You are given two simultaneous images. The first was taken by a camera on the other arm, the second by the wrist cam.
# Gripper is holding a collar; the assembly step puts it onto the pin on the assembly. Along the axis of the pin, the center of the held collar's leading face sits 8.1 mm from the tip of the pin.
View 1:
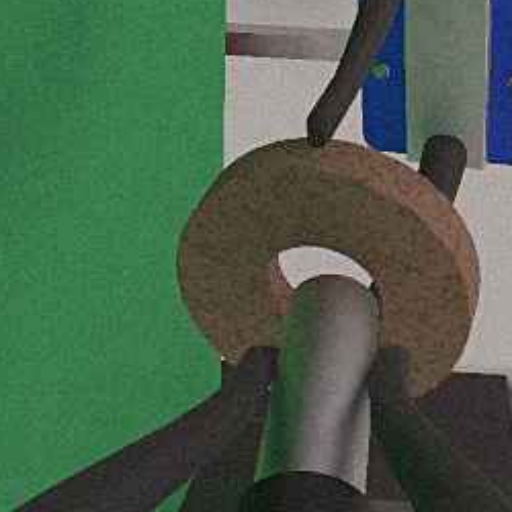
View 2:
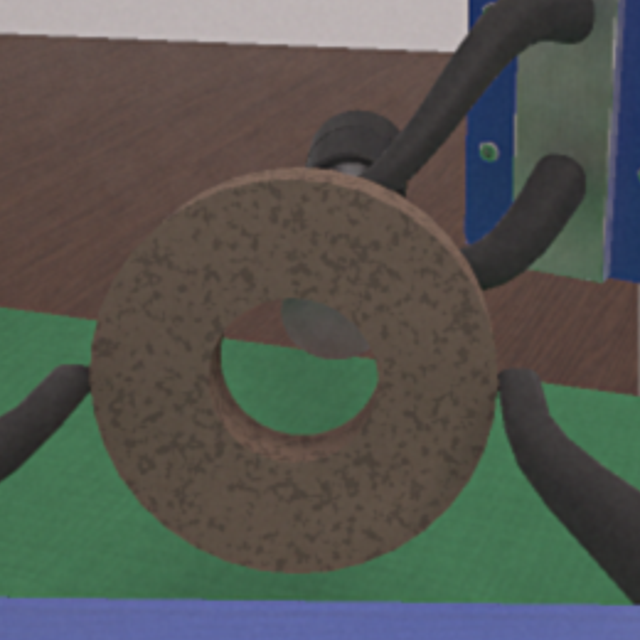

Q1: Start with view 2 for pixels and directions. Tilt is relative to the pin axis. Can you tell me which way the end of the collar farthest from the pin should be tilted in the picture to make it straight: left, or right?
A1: Right
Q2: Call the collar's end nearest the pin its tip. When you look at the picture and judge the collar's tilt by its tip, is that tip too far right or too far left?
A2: The tip is too far right.
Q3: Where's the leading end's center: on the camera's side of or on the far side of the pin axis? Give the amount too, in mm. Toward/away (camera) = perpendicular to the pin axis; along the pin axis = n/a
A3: 3.9 mm to the far side
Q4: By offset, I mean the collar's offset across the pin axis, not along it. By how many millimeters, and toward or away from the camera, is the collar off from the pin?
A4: 3.9 mm away from the camera.
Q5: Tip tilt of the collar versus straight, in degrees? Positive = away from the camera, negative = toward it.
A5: +11°
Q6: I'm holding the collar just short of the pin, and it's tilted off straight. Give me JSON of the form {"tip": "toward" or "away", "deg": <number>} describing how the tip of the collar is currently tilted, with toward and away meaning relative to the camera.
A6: {"tip": "away", "deg": 11}
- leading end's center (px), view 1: [320, 298]
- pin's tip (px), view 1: [333, 309]
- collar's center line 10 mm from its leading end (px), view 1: [335, 265]
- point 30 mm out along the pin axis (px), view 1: [346, 210]
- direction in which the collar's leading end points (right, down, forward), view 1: [-0.19, 0.53, -0.83]
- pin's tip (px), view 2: [333, 312]
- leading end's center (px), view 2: [301, 358]
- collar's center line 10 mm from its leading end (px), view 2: [293, 380]
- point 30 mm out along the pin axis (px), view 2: [316, 419]
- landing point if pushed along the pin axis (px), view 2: [306, 331]
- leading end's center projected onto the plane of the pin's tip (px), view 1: [316, 328]
